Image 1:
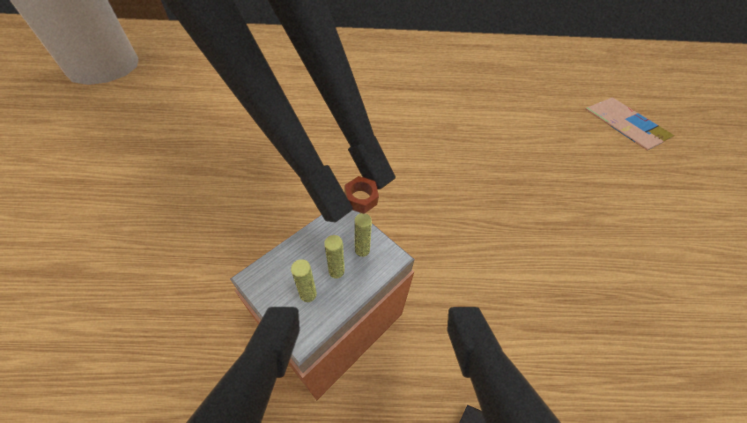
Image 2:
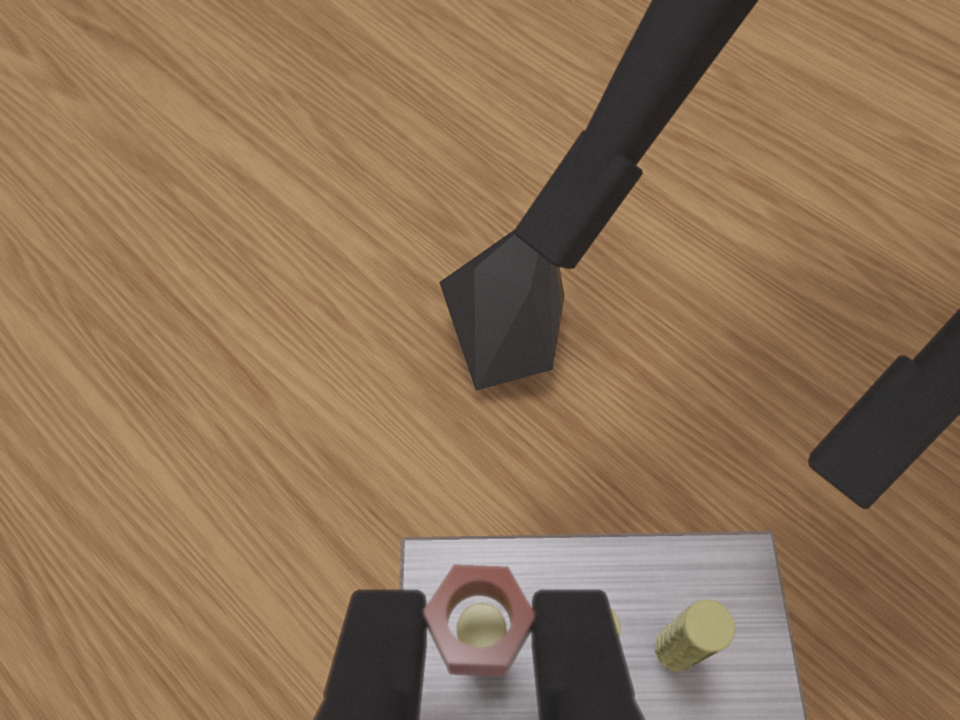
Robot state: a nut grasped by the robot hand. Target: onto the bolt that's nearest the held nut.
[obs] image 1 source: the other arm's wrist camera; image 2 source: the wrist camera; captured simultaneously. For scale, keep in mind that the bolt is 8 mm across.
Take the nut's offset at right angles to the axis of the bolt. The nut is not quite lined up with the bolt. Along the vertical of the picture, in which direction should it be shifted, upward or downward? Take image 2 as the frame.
Upward

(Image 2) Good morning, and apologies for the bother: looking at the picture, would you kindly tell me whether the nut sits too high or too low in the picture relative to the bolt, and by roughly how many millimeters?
Too low, by 1.8 mm

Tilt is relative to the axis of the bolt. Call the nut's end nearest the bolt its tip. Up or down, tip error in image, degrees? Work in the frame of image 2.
Down 6°

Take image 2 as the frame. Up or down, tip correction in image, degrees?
Up 6°

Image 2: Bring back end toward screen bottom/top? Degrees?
Toward screen bottom, 6°
